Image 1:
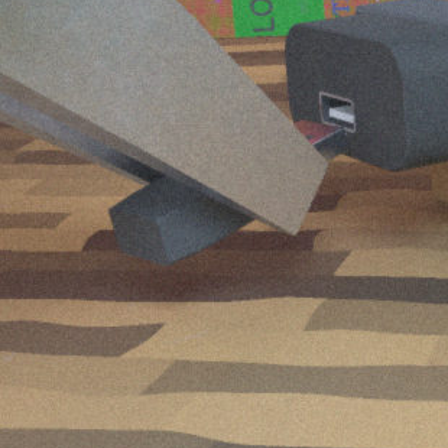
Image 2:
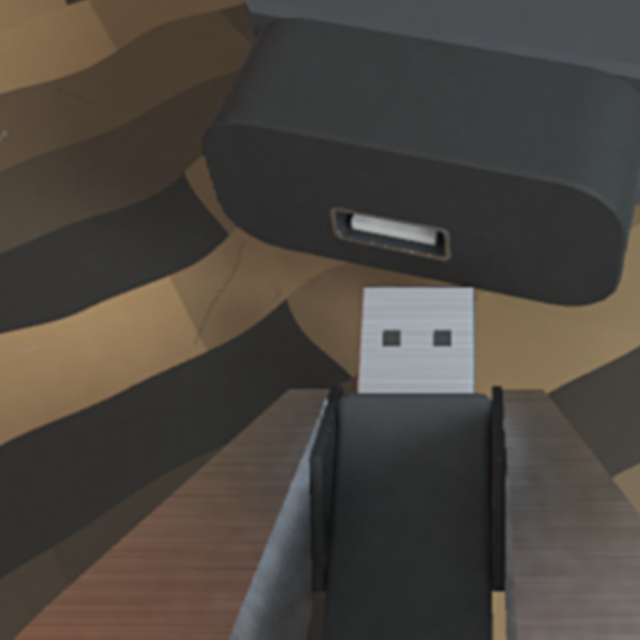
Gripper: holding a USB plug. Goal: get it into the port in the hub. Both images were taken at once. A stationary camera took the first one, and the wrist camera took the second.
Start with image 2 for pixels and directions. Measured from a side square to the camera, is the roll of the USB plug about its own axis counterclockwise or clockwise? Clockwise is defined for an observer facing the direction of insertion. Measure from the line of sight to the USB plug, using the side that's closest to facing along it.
counterclockwise
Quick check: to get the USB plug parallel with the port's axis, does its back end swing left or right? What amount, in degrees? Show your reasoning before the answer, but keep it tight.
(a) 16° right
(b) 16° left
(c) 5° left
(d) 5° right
Tip at (419, 293)
30 mm back along its center line: (411, 593)
If it were straight, that would be at (328, 568)
The difference has a component of 89.3 px right
At about 10.74 px/mm, that's 89.3 / 10.74 = 8.3 mm
Its back end leans asin(8.3 / 30) = 16° that way, so its tip points left
Final answer: b
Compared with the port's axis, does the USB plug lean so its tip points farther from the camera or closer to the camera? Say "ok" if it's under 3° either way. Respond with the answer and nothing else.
closer
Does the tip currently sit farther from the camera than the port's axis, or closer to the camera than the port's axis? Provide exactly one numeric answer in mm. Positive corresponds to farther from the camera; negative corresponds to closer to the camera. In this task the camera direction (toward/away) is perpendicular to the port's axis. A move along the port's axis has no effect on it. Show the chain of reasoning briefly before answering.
Image 2: tip at (419, 293), port at (390, 233)
Image 1: tip at (325, 134), port at (337, 111)
Let g be the gap along the axis, d the offset away from image 2's camera, and s the offset to the right in image 2
s ≈ 5.1 mm
In image 2 it looks 4.9 mm out along the axis: 0.85 g + 0.53 d - 0.01 s = 4.9
In image 1 it looks 3.6 mm across the axis (down is positive): 0.9 d + 0.44 s = 3.6
Solving: g = 4.9 mm, d = 1.5 mm
Final answer: +1.5
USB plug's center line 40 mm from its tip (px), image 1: (149, 230)
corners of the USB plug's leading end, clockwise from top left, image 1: (300, 119), (345, 126), (350, 150), (306, 141)
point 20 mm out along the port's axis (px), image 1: (236, 130)
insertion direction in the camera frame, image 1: [0.88, -0.17, 0.44]
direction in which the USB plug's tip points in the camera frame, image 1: [0.71, -0.40, 0.58]
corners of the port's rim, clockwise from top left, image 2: (334, 209), (444, 231), (446, 257), (339, 236)
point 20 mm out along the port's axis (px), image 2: (331, 396)
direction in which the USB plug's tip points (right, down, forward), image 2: [0.00, -0.87, 0.49]
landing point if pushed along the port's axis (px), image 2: (431, 255)
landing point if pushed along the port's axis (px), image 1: (350, 129)
